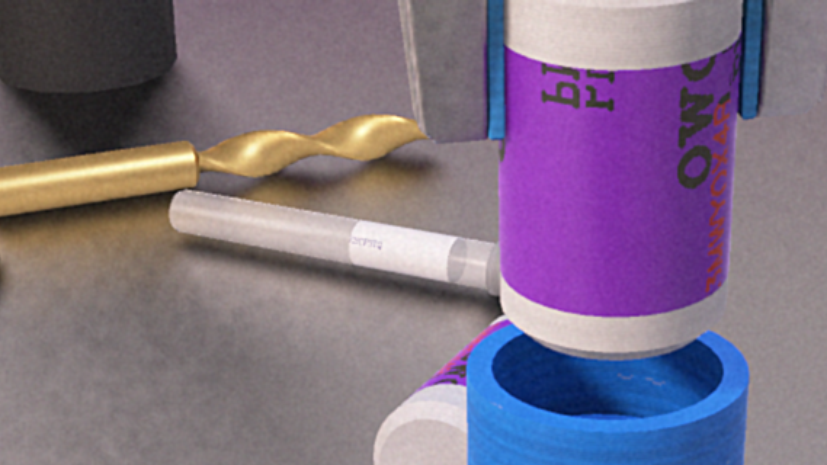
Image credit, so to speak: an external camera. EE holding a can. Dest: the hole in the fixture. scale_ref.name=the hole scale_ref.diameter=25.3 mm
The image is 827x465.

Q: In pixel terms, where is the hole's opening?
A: (606, 366)
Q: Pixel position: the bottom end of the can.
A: (612, 315)
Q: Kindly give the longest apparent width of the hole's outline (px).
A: 232 px
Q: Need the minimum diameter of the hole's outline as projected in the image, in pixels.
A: 100 px
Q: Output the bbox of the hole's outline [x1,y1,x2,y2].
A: [491, 318, 723, 419]
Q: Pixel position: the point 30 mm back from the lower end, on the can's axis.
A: (617, 46)
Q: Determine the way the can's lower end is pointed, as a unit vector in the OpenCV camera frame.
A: [0.04, 0.87, 0.50]
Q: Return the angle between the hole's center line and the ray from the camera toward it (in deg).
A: 64.2°
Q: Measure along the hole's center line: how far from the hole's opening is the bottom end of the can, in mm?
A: 7 mm
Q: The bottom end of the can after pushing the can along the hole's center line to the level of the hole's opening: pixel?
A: (611, 373)
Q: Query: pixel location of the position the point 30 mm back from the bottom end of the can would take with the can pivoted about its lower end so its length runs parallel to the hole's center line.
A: (620, 40)
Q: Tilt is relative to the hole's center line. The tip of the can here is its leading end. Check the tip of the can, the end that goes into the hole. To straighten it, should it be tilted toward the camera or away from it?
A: Toward the camera
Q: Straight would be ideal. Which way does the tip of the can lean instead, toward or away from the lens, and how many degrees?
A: Away from the lens, 3.2°
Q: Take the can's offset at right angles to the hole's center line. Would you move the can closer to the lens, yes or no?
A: No
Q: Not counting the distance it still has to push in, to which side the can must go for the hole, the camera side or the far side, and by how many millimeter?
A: To the far side, 2 mm.
